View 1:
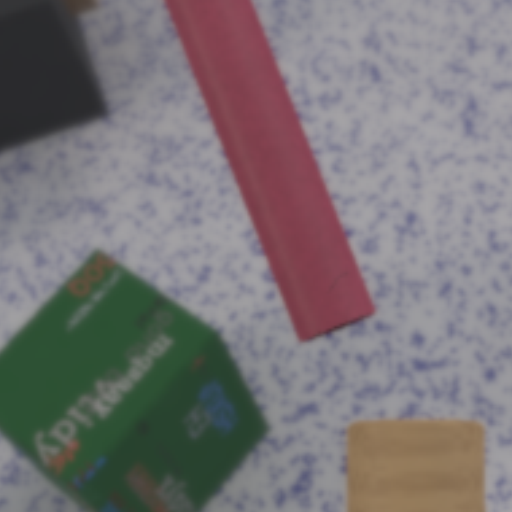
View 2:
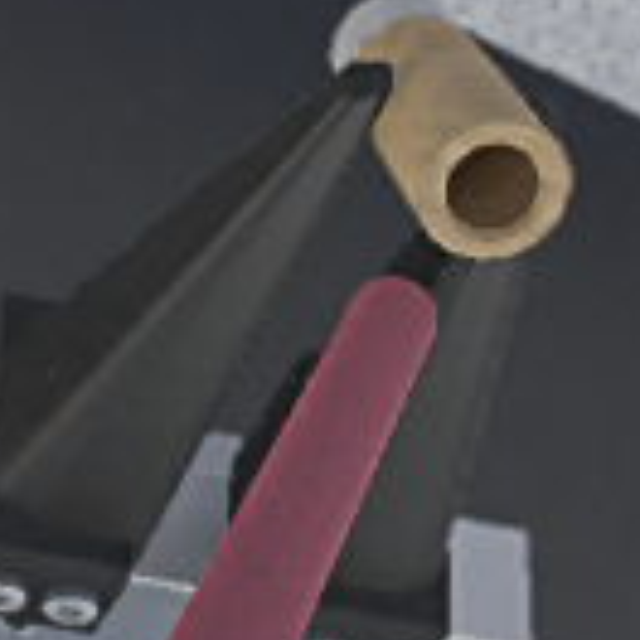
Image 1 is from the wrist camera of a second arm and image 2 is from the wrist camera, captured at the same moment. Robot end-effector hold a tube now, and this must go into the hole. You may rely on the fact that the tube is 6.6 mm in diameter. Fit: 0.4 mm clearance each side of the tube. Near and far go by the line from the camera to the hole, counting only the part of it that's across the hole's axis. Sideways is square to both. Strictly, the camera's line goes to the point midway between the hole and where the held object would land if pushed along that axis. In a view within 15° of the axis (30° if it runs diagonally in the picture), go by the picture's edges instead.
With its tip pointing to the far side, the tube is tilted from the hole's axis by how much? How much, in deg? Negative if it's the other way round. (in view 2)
14
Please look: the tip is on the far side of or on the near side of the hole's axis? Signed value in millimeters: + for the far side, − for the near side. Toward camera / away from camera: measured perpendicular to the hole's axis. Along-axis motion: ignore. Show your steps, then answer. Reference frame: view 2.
View 2: tip at (393, 317), hole at (494, 190)
View 1: tip at (338, 327), hole at (415, 422)
Let g be the gap along the axis, d the offset away from view 2's camera, and s the offset to the right in view 2
s ≈ -11.4 mm
In view 2 it looks 3.7 mm out along the axis: 0.43 g + 0.9 d + 0.07 s = 3.7
In view 1 it looks 7.5 mm out along the axis: 1.0 g + 0.03 d - 0.04 s = 7.5
Solving: g = 7.0 mm, d = 1.7 mm
Answer: 1.7
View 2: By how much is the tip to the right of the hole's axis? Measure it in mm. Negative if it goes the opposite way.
-11.4
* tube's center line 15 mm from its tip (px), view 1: (268, 152)
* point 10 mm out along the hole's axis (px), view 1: (414, 307)
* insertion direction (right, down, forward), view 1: [0.00, 0.99, -0.11]
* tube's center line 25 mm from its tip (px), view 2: (327, 451)
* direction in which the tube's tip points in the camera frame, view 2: [0.37, -0.39, 0.84]
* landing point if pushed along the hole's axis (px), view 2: (375, 281)
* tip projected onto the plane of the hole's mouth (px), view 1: (338, 416)
